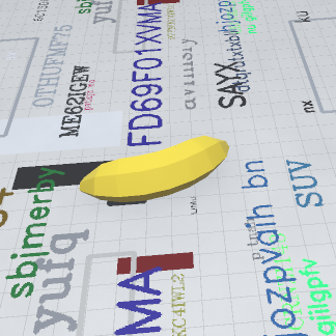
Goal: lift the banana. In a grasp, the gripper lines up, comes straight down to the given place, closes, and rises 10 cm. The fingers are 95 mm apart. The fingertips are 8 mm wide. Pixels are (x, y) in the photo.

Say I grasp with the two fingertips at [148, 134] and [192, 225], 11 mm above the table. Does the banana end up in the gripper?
Yes.
